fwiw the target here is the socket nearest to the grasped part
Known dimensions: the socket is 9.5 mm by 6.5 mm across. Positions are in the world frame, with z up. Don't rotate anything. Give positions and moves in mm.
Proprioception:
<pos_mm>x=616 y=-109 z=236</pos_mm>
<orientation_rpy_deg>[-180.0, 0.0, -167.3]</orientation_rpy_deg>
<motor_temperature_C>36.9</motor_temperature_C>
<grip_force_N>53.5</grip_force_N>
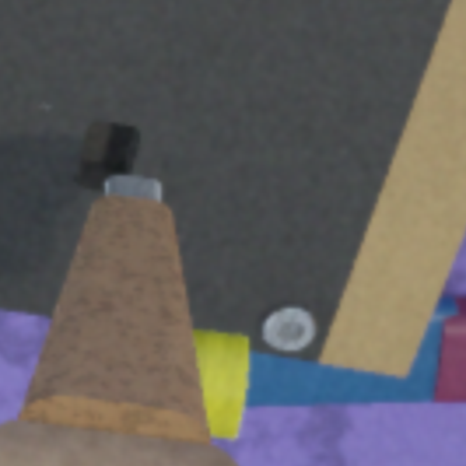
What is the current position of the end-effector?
x=616 y=-109 z=236

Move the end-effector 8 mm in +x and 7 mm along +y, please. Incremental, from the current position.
x=8 y=7 z=0

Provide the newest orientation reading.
[-180.0, 0.0, -167.3]

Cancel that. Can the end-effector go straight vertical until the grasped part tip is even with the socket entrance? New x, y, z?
x=616 y=-109 z=220
